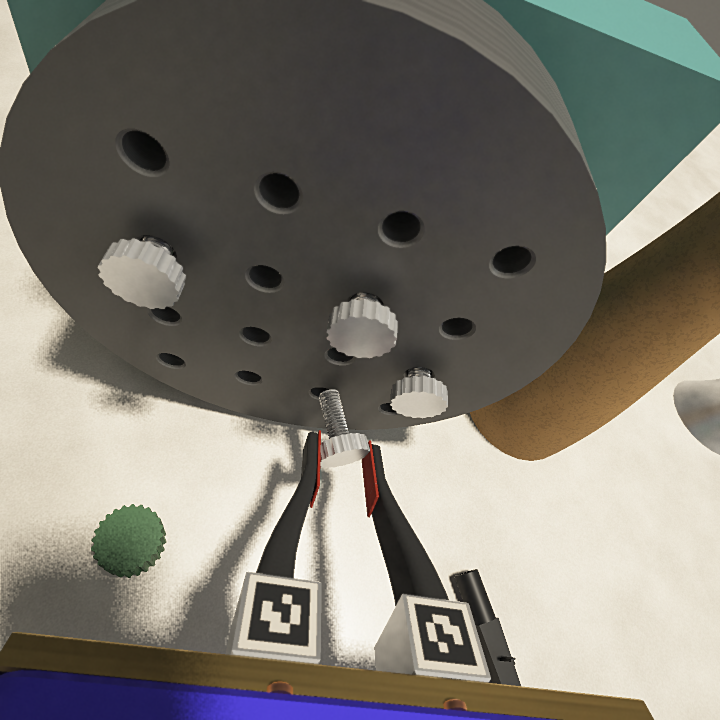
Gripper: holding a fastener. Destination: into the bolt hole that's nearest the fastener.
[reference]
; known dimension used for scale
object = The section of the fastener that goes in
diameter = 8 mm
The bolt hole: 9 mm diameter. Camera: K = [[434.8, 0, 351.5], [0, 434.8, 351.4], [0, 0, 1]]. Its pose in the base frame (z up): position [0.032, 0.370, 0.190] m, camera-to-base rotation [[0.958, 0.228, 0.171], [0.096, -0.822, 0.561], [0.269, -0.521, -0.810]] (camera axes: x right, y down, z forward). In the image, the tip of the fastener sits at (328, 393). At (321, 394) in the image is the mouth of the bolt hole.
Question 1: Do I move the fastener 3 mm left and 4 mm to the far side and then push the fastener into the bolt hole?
Not yet. Tilt the fastener's back end 20 deg left and 3 deg to the near side, pivoting on its tip. Then make that move, and slide it straight in.

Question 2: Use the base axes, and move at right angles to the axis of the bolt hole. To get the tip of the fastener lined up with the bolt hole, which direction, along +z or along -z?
-z

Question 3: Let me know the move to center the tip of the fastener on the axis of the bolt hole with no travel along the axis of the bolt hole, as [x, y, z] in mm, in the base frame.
[-1.9, 0.0, -4.2]
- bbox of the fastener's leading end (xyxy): [318, 389, 338, 398]
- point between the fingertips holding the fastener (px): (341, 445)
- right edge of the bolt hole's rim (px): (333, 395)
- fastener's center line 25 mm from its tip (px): (343, 456)
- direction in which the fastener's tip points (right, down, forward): [-0.24, -0.85, 0.46]
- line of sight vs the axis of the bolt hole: 62 deg
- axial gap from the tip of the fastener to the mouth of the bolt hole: 1 mm
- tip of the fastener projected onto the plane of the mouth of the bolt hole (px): (329, 390)
